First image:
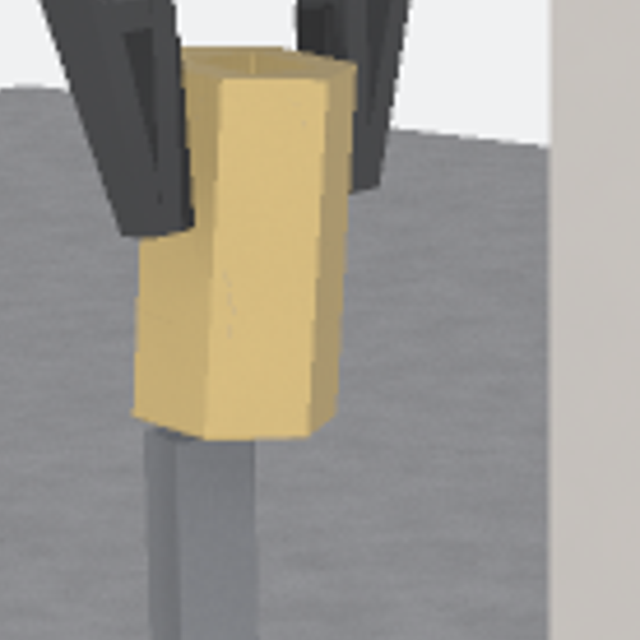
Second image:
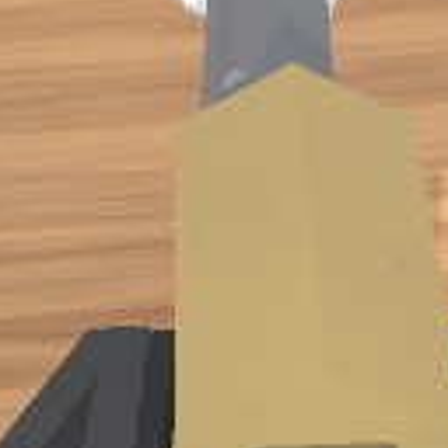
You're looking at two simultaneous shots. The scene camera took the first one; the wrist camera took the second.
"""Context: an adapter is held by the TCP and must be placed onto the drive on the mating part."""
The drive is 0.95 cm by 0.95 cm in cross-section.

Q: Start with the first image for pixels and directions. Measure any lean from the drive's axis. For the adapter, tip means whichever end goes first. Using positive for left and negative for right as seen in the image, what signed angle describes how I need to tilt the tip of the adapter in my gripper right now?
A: -4°
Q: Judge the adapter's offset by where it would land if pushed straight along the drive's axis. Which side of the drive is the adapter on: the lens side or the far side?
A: the lens side
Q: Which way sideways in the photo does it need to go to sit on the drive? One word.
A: left
